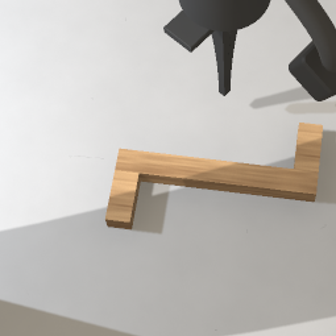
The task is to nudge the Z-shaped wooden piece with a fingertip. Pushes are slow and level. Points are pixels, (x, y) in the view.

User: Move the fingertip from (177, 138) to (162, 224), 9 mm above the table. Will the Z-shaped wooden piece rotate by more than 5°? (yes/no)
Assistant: yes
